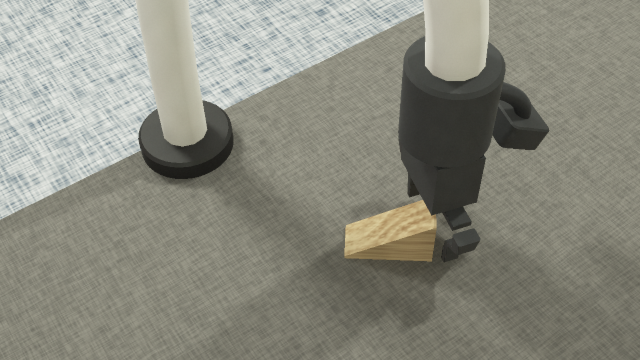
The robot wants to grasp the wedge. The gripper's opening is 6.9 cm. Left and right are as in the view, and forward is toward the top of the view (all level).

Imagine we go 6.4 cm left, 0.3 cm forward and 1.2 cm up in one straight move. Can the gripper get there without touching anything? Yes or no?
No
